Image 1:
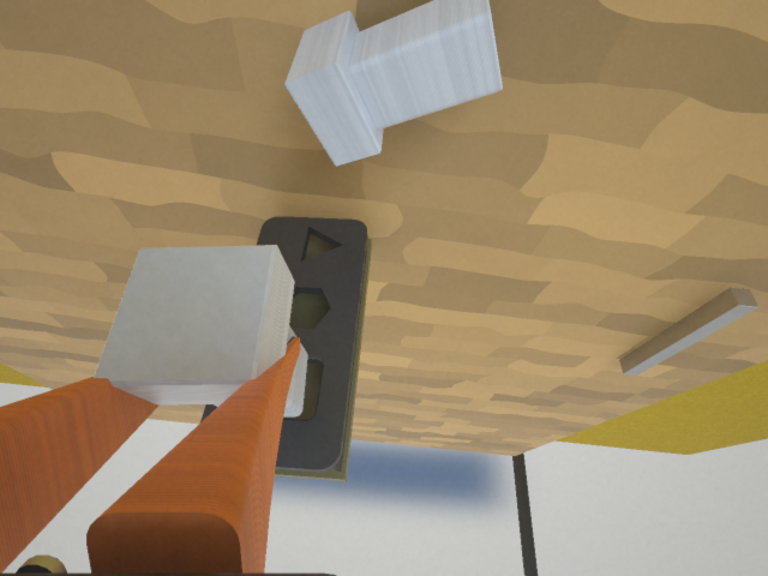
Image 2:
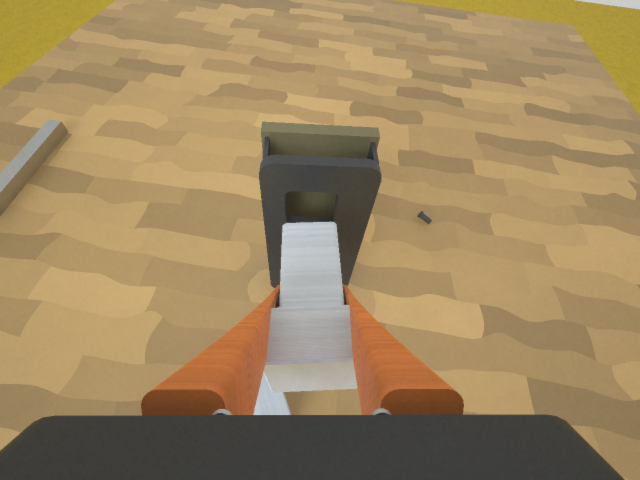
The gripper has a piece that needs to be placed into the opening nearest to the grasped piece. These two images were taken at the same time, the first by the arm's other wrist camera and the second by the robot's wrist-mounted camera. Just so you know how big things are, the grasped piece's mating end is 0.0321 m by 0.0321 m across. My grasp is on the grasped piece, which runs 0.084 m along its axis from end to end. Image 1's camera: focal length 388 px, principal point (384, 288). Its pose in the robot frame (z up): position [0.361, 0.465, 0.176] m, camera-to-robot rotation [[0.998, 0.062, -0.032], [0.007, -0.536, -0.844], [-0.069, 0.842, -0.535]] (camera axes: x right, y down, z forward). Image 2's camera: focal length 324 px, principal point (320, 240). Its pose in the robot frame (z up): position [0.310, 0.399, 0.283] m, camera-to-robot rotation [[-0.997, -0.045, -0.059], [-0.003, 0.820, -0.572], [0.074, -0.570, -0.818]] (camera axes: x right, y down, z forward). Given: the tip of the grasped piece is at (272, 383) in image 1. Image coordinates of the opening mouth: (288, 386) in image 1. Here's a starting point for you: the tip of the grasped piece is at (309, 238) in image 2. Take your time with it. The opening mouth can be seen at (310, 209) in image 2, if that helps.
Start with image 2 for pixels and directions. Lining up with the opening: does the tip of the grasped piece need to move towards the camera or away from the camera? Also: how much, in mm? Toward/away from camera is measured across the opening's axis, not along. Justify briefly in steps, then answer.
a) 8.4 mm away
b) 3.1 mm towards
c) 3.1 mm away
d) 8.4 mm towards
Image 2: tip at (309, 238), opening at (310, 209)
Image 1: tip at (272, 383), opening at (288, 386)
Let g be the gap along the axis, d the offset away from image 2's camera, and s the offset to the right in image 2
s ≈ -0.6 mm
In image 2 it looks 17.8 mm out along the axis: 0.76 g + 0.64 d = 17.8
In image 1 it looks -4.9 mm across the axis (right is positive): 0.64 d - 0.77 s = -4.9
Solving: g = 30.5 mm, d = -8.4 mm
So: a
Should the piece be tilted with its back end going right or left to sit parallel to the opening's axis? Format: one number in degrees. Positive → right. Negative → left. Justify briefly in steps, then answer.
Tip at (309, 238)
50 mm back along its center line: (312, 311)
If it were straight, that would be at (310, 314)
The difference has a component of 2.0 px right
At about 1.88 px/mm, that's 2.0 / 1.88 = 1.1 mm
Its back end leans asin(1.1 / 50) = 1° that way, so its tip points left
So: -1
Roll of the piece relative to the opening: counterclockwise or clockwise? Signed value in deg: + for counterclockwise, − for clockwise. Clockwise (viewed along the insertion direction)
+4
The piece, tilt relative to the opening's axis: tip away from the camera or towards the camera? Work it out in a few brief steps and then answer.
Tip at (309, 238)
50 mm back along its center line: (312, 311)
If it were straight, that would be at (310, 314)
The difference has a component of 2.5 px towards the camera
At about 0.72 px/mm, that's 2.5 / 0.72 = 3.5 mm
Its back end leans asin(3.5 / 50) = 4° that way, so its tip points away from the camera
So: Away
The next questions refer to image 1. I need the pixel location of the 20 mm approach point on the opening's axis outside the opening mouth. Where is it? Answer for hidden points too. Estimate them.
(279, 373)
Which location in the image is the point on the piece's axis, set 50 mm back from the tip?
(233, 347)
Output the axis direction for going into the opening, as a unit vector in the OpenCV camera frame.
[0.02, 0.54, 0.84]
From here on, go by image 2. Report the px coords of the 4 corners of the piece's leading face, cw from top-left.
(283, 223), (334, 221), (333, 252), (287, 253)
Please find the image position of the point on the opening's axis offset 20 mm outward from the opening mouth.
(310, 233)
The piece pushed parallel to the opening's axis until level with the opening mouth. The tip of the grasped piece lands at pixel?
(309, 201)
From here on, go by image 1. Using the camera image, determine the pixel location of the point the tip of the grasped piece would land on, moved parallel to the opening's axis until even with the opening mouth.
(287, 401)
